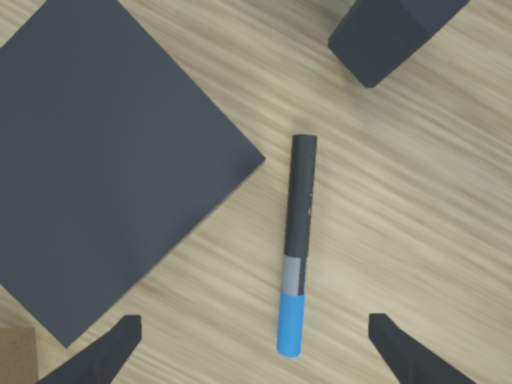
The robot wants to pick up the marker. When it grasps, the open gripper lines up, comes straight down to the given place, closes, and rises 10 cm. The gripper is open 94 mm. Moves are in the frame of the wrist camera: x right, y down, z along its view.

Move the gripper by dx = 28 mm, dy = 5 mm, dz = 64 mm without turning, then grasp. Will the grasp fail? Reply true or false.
false
